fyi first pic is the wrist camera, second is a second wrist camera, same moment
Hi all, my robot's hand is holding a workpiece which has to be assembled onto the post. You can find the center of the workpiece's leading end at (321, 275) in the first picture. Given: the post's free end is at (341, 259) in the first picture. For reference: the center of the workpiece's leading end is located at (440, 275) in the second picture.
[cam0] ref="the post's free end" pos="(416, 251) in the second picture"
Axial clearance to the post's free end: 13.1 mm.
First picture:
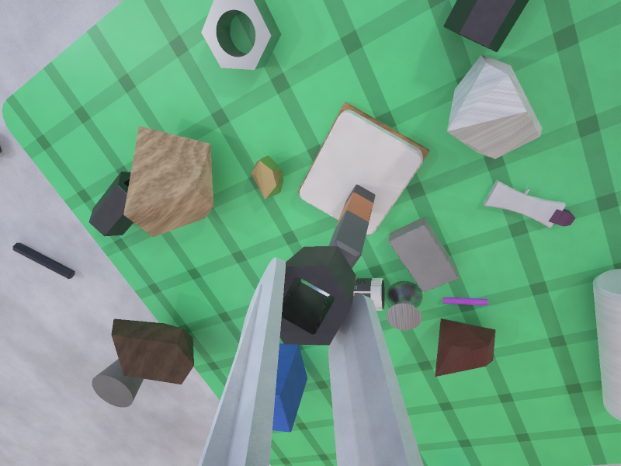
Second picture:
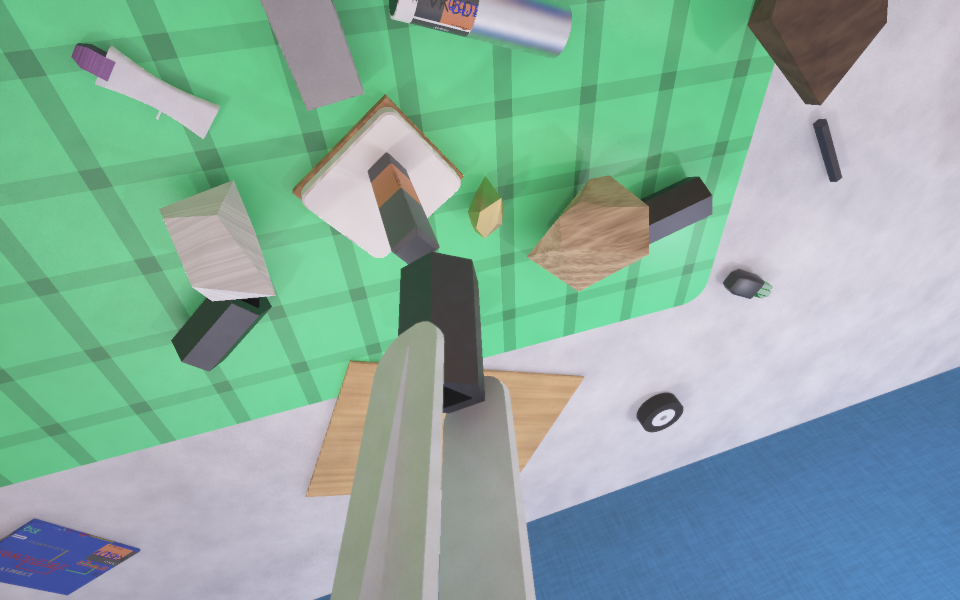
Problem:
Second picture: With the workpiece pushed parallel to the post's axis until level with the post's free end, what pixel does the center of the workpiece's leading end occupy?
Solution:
(431, 253)

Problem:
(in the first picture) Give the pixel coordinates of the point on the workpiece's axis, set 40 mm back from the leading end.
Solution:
(306, 303)

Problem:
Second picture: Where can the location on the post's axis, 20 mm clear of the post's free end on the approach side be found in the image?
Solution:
(429, 285)

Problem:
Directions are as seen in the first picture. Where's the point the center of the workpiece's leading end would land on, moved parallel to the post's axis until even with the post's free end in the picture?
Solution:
(328, 258)

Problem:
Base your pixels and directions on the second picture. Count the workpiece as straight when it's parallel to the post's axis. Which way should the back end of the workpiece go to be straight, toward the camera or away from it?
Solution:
Toward the camera, by 15°.

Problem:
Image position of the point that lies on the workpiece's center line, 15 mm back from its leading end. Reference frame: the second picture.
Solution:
(441, 314)

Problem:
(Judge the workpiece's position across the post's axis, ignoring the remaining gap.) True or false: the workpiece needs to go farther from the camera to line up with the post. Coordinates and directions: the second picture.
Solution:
False

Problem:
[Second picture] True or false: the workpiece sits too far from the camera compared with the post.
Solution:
True

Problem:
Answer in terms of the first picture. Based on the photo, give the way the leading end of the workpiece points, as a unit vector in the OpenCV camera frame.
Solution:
[0.14, -0.10, 0.98]

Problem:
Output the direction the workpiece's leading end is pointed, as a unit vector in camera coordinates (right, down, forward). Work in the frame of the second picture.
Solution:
[-0.05, -0.85, 0.53]

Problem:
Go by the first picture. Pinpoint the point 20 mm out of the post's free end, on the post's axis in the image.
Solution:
(332, 286)
